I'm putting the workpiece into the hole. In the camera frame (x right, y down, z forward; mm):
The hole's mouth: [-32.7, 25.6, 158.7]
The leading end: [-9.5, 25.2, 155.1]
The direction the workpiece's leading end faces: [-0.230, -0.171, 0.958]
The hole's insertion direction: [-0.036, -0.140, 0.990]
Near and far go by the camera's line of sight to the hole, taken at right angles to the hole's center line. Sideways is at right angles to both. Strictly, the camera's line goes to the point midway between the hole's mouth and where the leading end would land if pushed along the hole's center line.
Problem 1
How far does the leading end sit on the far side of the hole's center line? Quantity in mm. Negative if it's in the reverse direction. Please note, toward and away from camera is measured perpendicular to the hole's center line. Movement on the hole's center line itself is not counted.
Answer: -8.1
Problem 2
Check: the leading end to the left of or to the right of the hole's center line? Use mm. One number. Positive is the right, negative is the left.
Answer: 21.6
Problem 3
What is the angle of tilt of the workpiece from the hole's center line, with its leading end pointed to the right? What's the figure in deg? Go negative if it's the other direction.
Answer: -11.3
